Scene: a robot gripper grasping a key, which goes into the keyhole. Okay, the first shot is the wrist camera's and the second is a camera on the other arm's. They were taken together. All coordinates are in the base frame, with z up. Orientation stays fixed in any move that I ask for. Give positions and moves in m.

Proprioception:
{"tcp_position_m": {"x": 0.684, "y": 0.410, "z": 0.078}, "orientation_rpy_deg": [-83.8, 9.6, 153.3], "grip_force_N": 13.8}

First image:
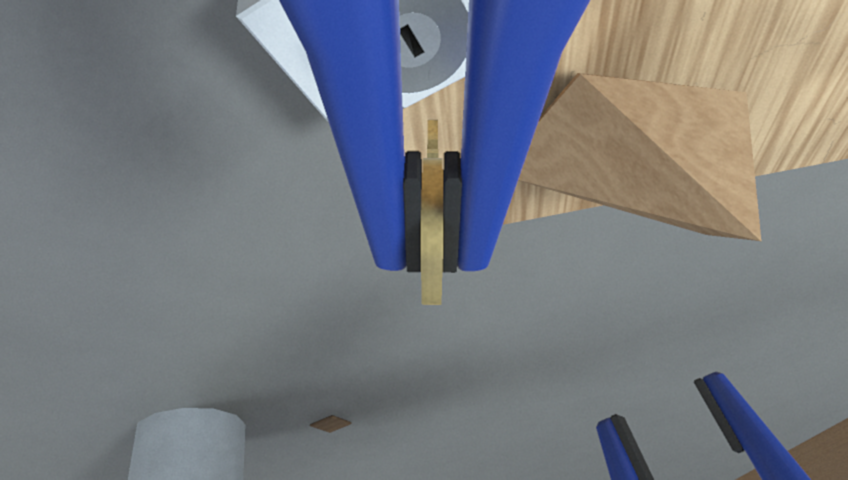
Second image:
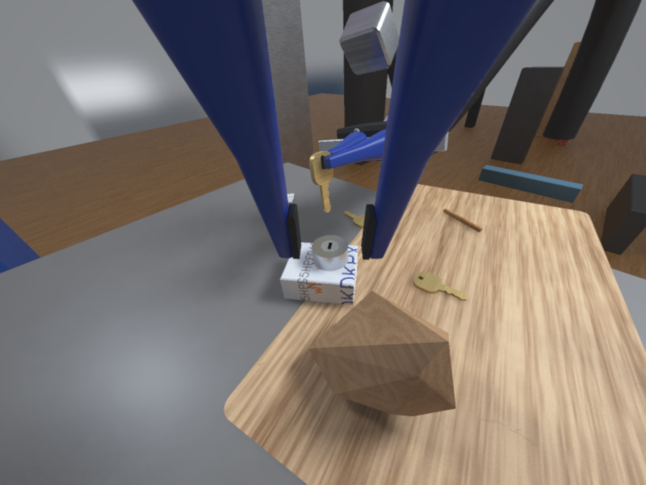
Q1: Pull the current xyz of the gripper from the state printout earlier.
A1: {"x": 0.684, "y": 0.410, "z": 0.078}
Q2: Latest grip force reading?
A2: 13.8 N
